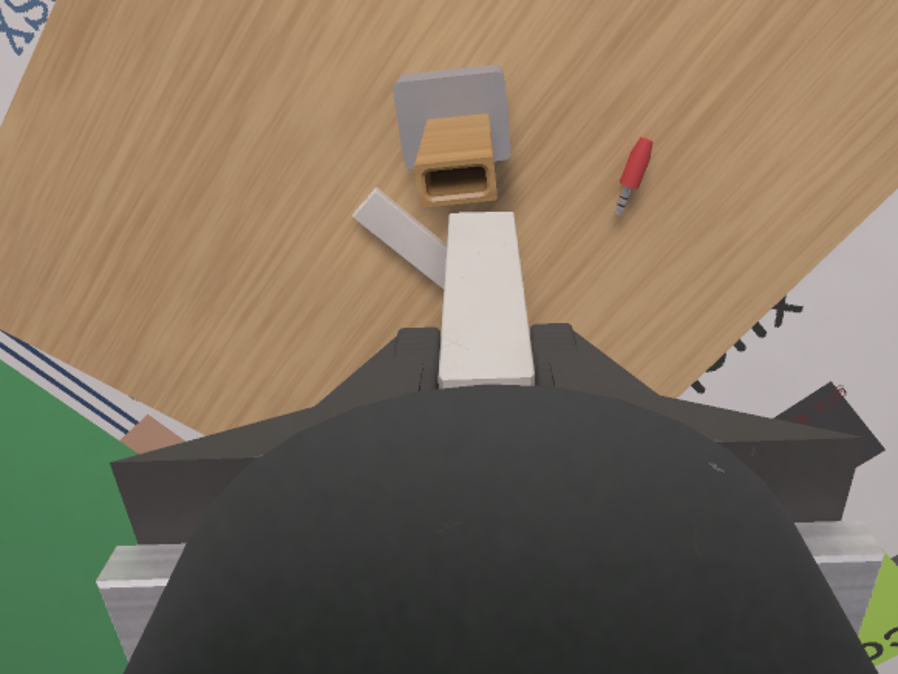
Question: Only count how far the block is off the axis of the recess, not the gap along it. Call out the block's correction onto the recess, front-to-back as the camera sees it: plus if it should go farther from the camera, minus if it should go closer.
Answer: +2.8 mm
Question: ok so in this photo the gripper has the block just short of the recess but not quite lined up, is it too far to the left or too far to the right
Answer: too far to the right
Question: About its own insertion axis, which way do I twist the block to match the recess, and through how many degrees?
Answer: Counterclockwise, through 4 degrees.
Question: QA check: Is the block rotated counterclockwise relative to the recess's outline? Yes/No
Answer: No
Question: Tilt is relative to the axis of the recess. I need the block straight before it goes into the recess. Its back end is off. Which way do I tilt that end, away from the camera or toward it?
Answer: Toward the camera.
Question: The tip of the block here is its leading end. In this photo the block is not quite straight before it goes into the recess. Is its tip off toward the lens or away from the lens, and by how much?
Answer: Toward the lens, 4°
